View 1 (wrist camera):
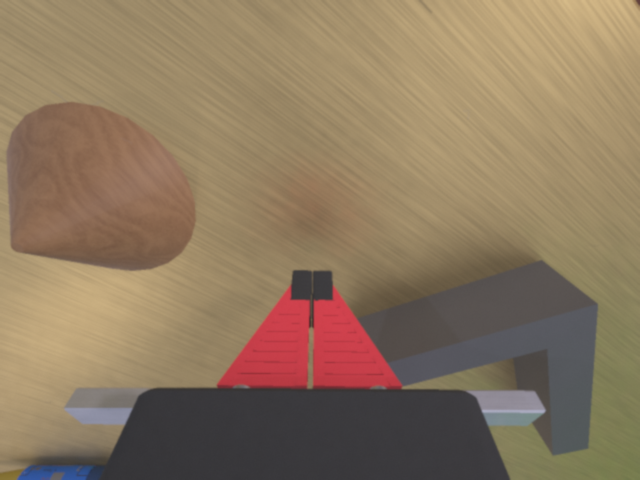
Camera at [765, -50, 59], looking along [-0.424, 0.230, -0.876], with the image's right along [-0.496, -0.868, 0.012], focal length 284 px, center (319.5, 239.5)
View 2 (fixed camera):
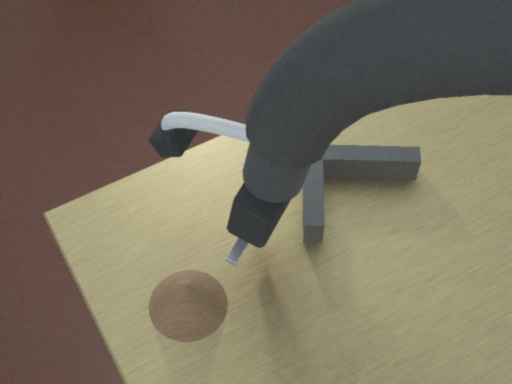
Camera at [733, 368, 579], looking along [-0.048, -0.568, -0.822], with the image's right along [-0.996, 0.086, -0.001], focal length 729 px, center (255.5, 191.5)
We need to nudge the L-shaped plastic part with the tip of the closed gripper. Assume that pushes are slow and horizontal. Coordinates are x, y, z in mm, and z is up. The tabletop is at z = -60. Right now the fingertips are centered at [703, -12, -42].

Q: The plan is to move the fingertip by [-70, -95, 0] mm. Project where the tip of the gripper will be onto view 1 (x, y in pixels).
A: [566, 298]

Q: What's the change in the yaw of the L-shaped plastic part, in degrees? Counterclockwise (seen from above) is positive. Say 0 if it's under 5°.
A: -12

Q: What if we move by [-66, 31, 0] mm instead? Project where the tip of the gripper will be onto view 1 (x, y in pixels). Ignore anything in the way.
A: [324, 382]

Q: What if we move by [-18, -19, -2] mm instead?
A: [368, 283]

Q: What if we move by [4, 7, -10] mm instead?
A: [296, 263]
